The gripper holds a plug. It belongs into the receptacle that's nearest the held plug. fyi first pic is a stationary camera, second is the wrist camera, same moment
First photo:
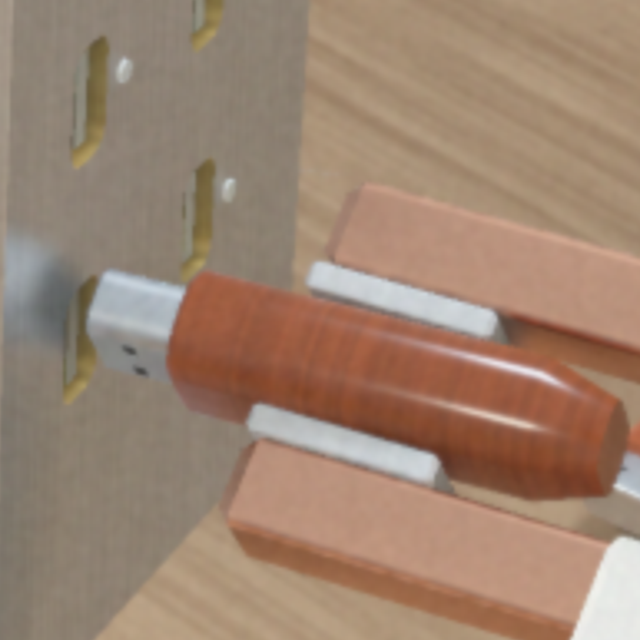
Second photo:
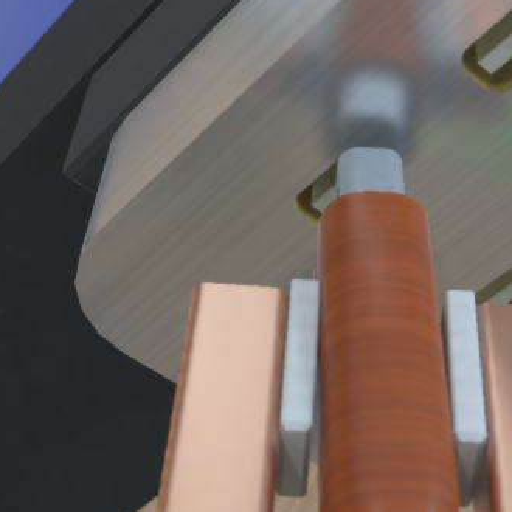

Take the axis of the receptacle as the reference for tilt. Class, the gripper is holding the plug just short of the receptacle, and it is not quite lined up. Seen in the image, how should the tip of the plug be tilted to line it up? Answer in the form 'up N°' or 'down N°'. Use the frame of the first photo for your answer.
up 2°
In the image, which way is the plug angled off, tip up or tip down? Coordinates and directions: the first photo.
Tip down
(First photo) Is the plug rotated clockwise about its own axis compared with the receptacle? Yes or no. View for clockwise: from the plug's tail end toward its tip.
No
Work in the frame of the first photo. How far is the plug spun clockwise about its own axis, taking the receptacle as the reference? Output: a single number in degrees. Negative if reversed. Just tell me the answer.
-38
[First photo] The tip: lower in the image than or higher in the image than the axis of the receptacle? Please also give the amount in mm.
Higher, 2.4 mm
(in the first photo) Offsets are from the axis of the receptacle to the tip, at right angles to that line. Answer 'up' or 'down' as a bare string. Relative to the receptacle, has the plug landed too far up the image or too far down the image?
up
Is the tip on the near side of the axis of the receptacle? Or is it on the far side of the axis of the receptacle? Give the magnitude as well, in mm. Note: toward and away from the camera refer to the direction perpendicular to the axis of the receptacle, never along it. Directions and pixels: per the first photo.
Near side, 1.6 mm
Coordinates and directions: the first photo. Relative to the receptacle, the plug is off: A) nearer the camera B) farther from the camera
A
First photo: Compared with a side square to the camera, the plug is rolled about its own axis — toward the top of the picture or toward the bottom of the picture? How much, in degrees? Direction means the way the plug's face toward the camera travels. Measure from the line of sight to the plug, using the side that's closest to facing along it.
Up, 18°
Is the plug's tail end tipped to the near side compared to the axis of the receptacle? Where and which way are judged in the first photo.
No
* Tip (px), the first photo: (106, 317)
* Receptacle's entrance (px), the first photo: (80, 339)
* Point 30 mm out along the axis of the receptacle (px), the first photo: (410, 438)
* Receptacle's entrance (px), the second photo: (346, 190)
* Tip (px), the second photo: (366, 188)
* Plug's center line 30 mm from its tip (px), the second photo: (382, 444)
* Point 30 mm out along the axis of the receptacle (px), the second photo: (339, 425)
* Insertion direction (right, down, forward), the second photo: [0.00, -0.65, 0.76]
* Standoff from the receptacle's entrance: 2.2 mm
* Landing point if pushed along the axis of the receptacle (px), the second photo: (366, 174)
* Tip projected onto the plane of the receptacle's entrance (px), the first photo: (82, 310)
